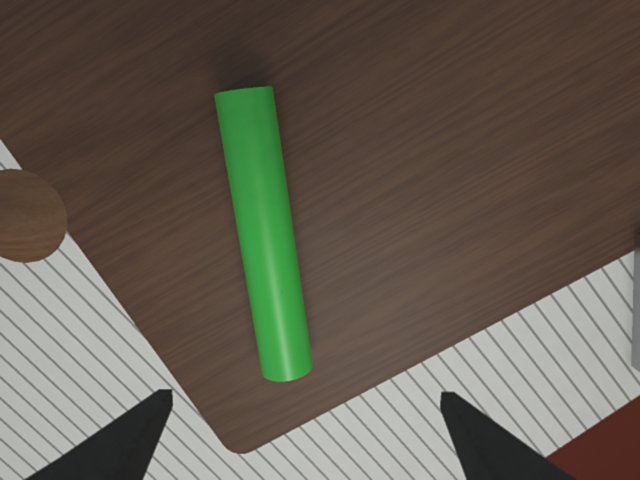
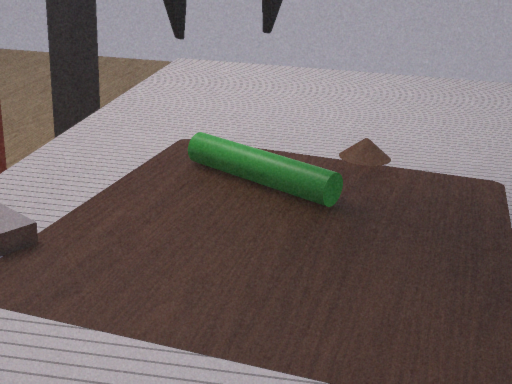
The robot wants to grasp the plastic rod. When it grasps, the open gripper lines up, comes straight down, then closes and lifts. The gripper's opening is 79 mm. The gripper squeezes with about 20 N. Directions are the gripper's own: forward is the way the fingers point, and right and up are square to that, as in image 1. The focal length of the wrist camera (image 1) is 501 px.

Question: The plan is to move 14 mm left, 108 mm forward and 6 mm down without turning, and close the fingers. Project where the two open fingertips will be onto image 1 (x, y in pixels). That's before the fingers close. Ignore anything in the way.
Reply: (202, 291) and (358, 293)

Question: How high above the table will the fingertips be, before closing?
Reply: 4 mm

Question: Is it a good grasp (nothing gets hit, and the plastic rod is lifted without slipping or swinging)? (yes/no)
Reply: yes
